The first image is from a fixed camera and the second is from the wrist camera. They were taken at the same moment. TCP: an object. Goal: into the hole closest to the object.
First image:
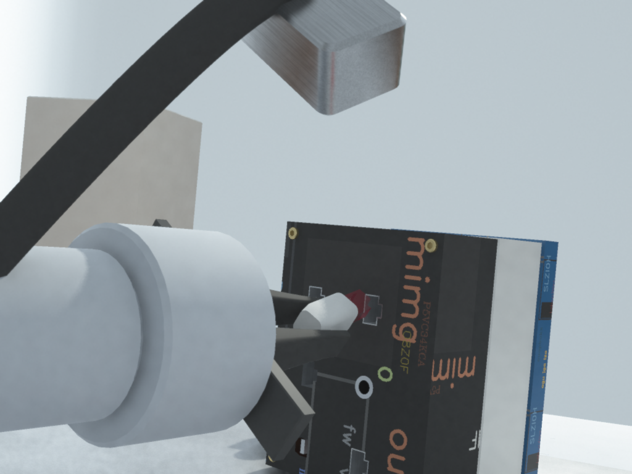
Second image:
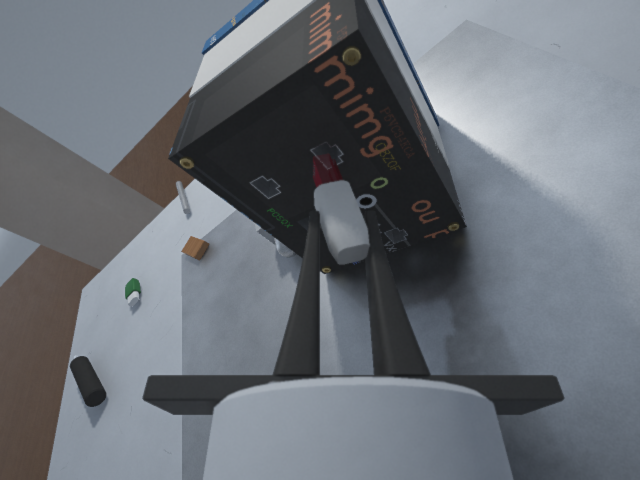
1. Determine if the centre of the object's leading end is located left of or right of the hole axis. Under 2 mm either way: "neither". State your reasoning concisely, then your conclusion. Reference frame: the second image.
Tip at (320,165), hole at (327,155)
Gap along the axis ≈ 6.6 mm
Pushed straight in, it lands at (320,154)
Its miss has a component of 6.2 px left
Scale that way ≈ 2.46 px/mm
Offset = 6.2 / 2.46 = 2.5 mm
Answer: Left
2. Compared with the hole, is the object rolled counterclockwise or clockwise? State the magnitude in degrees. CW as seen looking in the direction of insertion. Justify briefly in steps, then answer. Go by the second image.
Across its tip, its midline runs from (310,167) to (331,163)
Matched to the hole, that would run from (311,171) to (329,159)
So it's rolled about 34° clockwise
Answer: Clockwise, 34 deg
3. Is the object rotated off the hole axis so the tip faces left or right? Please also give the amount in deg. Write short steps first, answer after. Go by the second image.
Tip at (320,165)
30 mm back along its center line: (342,226)
If it were straight, that would be at (320,225)
The difference has a component of 22.0 px right
At about 2.88 px/mm, that's 22.0 / 2.88 = 7.6 mm
Its tail end leans asin(7.6 / 30) = 15° that way, so its tip points left
Answer: Left, 15 deg
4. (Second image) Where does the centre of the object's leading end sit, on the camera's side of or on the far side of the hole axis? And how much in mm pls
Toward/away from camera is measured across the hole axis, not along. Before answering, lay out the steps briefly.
The second image: tip at (320,165), hole at (327,155)
The first image: tip at (359,304), hole at (371,309)
Let g be the gap along the axis, d the offset away from the second image's camera, and s the offset to the right in the second image
s ≈ -2.5 mm
In the second image it looks 3.6 mm out along the axis: 0.66 g + 0.75 d + 0.01 s = 3.6
In the first image it looks -2.4 mm across the axis (down is positive): 0.76 d + 0.65 s = -2.4
Solving: g = 6.7 mm, d = -1.0 mm
Answer: Camera's side, 1.0 mm
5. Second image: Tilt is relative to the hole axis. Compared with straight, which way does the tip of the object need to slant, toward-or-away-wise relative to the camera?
Away from the camera
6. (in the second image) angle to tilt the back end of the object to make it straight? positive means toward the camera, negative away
+3°
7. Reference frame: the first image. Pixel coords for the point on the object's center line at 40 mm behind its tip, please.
(309,325)
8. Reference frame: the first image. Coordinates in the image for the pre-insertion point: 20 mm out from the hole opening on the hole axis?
(341,310)
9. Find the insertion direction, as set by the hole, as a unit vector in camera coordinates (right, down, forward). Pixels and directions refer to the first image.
[0.67, 0.06, 0.74]
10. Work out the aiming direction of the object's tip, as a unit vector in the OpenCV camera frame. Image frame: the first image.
[0.52, -0.14, 0.84]
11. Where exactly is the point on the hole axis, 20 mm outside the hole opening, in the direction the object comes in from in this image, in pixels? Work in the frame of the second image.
(327,192)
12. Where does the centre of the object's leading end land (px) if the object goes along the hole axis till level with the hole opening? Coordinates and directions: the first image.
(368,304)
